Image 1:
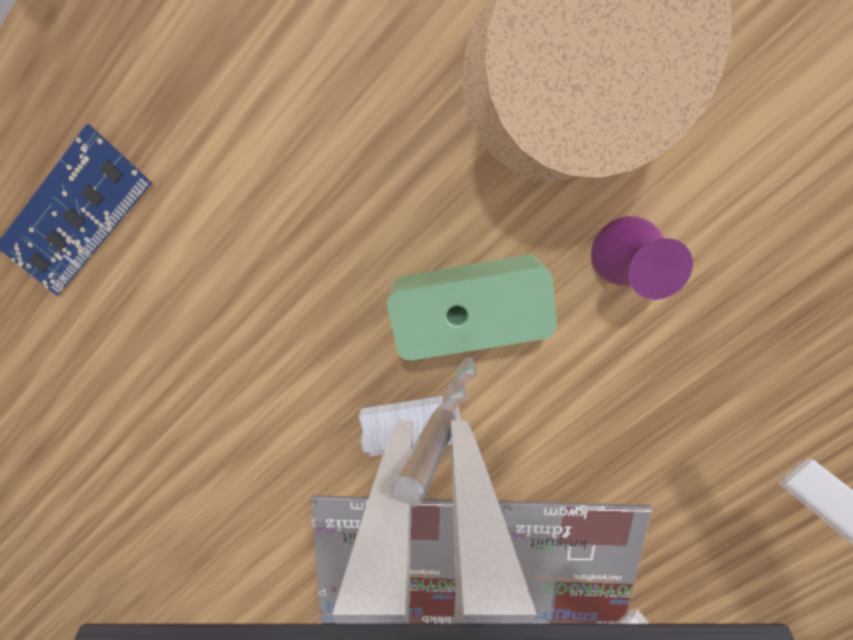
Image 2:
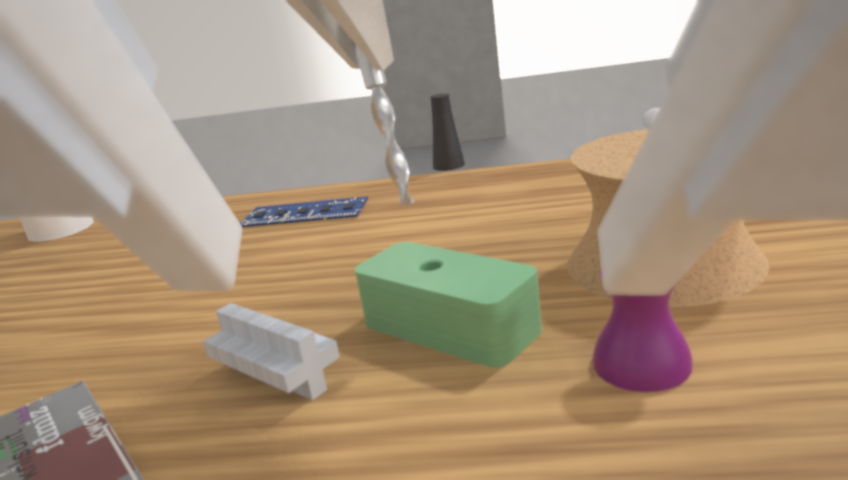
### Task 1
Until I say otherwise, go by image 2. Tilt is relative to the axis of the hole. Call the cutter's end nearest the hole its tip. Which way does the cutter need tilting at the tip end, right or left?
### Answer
Left
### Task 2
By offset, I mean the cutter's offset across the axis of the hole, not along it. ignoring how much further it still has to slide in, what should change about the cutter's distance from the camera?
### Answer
make it farther
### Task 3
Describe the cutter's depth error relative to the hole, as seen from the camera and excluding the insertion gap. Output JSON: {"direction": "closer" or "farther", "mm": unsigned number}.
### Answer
{"direction": "closer", "mm": 8.3}
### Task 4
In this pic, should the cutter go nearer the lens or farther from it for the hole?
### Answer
Farther
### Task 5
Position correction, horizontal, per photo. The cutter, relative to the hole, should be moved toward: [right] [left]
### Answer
Right
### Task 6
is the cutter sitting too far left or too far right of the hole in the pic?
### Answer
too far left
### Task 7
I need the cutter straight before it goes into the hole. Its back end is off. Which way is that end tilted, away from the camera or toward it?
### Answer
Away from the camera.
